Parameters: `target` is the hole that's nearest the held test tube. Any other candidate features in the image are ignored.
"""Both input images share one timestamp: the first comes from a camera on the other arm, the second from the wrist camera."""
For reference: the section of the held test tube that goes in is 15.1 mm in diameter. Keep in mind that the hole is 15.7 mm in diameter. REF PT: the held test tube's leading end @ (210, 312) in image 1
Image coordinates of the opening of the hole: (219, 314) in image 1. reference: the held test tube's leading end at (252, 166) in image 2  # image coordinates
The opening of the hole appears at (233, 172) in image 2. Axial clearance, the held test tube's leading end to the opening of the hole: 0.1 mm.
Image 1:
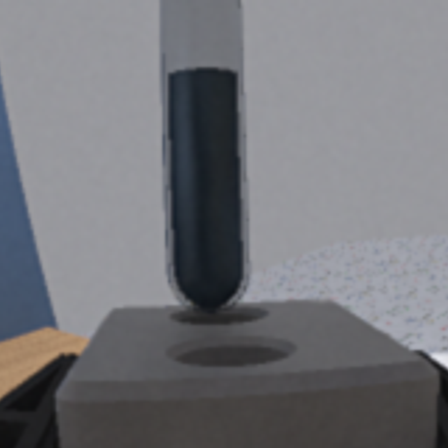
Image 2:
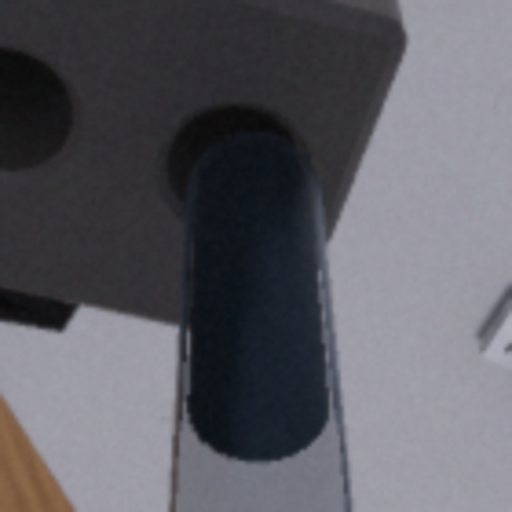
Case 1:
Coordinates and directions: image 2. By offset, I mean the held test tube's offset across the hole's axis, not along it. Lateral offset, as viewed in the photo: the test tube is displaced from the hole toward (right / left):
Right
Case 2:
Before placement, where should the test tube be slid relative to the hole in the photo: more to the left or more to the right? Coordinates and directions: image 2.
It should be slid more to the left.
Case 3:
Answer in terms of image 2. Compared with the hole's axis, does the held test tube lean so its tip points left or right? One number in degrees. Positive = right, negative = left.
0.0
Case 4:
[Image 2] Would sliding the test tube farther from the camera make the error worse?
No
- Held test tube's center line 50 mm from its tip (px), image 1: (201, 40)
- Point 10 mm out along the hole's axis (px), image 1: (216, 259)
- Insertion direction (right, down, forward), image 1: [0.03, 1.00, -0.01]
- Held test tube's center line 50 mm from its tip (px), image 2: (259, 459)
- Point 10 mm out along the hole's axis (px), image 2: (233, 218)
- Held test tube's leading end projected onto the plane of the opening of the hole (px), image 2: (252, 165)
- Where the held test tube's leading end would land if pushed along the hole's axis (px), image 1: (210, 313)
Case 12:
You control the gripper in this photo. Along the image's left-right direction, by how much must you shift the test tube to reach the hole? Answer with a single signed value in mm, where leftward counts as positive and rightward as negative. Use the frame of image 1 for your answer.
-2 mm
